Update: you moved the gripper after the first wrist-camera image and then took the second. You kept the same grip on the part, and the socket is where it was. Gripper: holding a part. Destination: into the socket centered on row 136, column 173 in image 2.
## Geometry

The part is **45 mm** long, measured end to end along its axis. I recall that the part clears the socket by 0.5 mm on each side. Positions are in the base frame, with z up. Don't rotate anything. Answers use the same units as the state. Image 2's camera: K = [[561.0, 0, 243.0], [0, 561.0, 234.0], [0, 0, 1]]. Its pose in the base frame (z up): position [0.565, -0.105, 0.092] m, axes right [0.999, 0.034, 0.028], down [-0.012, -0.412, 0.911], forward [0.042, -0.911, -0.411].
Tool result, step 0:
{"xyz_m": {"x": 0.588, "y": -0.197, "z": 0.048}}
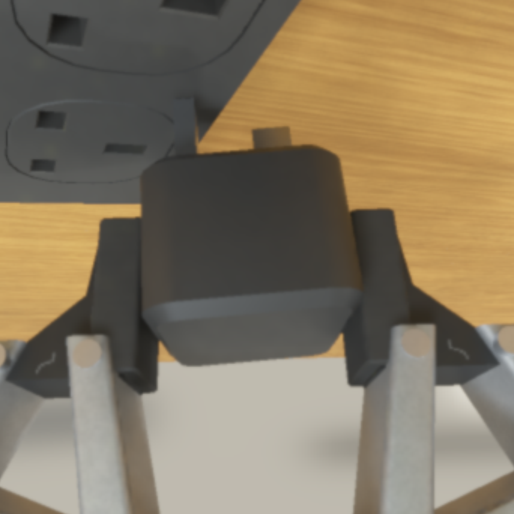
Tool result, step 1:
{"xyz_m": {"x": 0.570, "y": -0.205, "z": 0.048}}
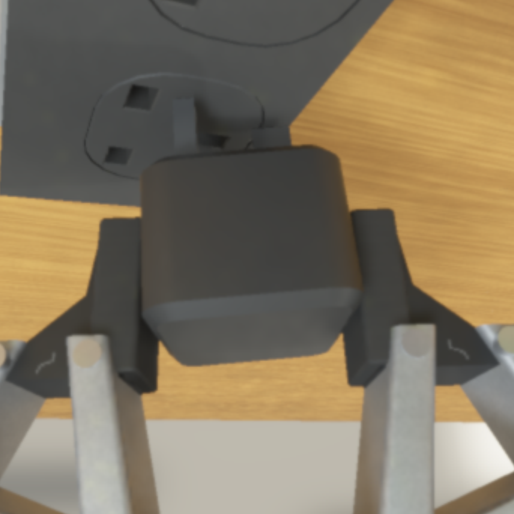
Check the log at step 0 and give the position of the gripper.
{"x": 0.588, "y": -0.197, "z": 0.048}

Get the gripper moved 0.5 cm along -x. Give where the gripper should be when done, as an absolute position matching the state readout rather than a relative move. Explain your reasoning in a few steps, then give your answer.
Now at {"x": 0.570, "y": -0.205, "z": 0.048}
Move by {"x": -0.005, "y": 0.000, "z": 0.000}
x: 0.570 - 0.005 = 0.565
y: -0.205 + 0.000 = -0.205
z: 0.048 + 0.000 = 0.048
=> {"x": 0.565, "y": -0.205, "z": 0.048}

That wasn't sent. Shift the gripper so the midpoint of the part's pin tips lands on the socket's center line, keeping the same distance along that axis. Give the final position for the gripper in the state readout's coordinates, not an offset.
{"x": 0.557, "y": -0.207, "z": 0.049}
